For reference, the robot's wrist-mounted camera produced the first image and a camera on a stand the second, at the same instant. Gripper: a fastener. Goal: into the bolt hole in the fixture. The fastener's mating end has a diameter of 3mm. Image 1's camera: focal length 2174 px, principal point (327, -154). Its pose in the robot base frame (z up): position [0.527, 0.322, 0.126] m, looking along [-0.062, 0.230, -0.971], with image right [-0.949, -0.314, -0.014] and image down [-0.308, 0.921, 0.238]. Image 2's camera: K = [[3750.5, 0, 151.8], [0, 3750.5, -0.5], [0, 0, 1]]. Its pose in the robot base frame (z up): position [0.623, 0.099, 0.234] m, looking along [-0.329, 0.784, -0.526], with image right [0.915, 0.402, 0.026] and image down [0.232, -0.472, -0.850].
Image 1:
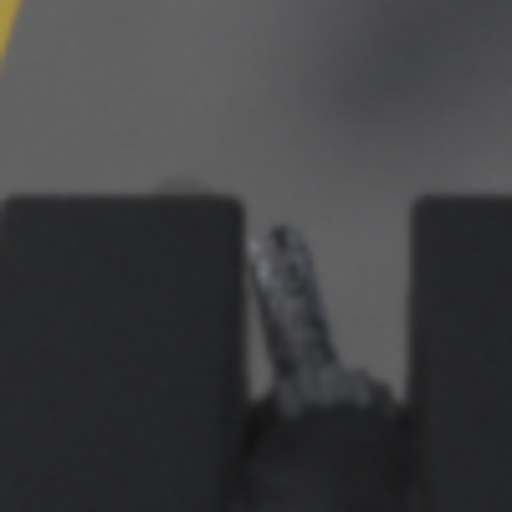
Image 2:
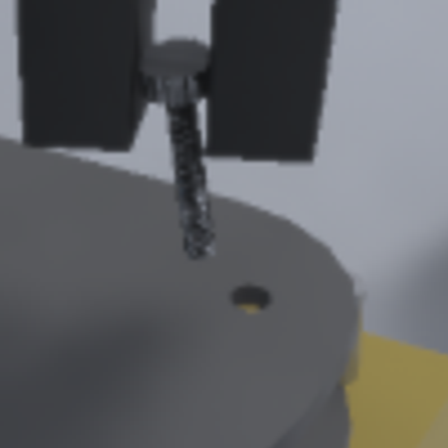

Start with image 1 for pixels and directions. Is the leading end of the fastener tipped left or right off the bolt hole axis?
Left

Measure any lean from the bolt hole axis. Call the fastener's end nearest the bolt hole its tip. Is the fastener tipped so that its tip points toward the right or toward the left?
Its tip points toward the left.
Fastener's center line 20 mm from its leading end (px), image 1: (329, 463)
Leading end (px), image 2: (200, 251)
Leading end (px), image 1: (276, 252)
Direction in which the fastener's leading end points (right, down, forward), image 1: [-0.13, -0.24, 0.96]
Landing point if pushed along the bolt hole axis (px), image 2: (198, 295)
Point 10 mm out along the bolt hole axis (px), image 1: (167, 300)
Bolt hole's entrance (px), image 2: (250, 297)
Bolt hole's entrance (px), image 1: (183, 213)
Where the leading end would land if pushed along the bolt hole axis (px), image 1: (280, 210)
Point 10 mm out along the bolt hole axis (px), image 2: (254, 211)
